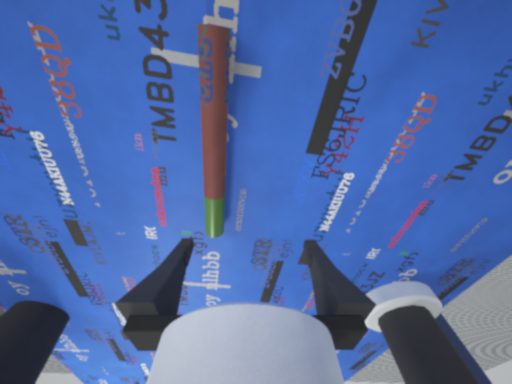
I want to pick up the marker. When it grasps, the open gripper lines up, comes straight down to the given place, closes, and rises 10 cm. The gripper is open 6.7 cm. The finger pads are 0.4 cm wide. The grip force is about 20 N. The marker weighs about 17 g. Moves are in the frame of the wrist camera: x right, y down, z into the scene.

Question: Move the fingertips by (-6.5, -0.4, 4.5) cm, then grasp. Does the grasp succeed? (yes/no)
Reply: no

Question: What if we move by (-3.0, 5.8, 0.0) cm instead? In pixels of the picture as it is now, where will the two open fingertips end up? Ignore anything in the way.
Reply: (143, 337) and (254, 337)

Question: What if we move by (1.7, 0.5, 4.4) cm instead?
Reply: (231, 234) and (311, 235)

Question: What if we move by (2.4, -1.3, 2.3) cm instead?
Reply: (237, 215) and (329, 216)

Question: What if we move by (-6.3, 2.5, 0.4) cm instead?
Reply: (96, 279) and (203, 280)
